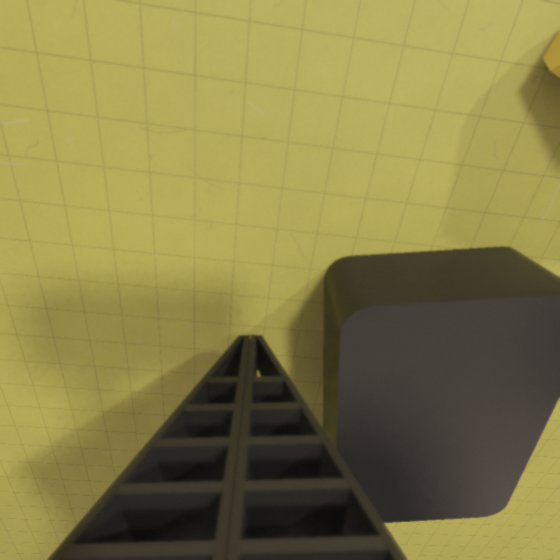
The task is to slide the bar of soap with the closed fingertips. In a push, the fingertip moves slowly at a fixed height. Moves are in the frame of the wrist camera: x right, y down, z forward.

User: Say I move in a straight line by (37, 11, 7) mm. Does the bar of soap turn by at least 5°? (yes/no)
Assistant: no

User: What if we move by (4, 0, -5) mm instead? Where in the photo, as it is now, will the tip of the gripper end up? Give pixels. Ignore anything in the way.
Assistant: (263, 356)

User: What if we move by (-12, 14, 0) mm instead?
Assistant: (211, 400)
